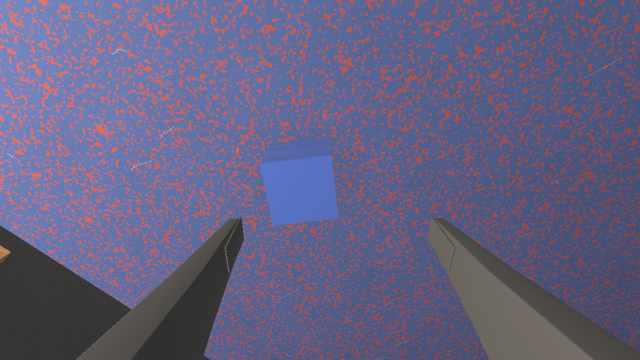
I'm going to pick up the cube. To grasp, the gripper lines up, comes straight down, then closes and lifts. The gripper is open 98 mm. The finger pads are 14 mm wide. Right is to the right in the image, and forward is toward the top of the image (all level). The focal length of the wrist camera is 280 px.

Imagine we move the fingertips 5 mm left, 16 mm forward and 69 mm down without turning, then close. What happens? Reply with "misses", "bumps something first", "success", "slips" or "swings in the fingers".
success
